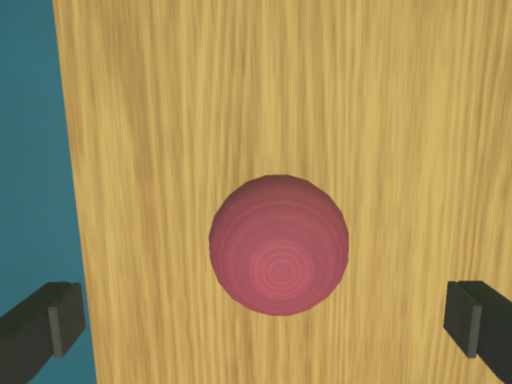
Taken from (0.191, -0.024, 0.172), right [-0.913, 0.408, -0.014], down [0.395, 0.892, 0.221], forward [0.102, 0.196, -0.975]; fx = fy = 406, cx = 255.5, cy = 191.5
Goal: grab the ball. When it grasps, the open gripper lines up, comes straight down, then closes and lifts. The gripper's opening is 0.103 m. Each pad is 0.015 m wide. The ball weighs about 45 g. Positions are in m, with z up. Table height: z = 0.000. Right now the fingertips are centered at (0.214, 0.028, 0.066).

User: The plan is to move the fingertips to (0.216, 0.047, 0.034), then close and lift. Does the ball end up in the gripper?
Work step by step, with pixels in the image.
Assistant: Open fingertips: (139, 306) and (415, 306)
Their height above the table: 0.034 m
Way in: clear.
The fingers overlap it by 0.014 m from their tips.
They meet a corner or a slope.
That's too steep for friction to hold.
Answer: No

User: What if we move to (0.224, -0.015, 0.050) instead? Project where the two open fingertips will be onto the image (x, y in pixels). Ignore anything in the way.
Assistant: (9, 175) and (346, 172)

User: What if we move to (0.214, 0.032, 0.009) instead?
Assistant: (145, 246) and (388, 245)
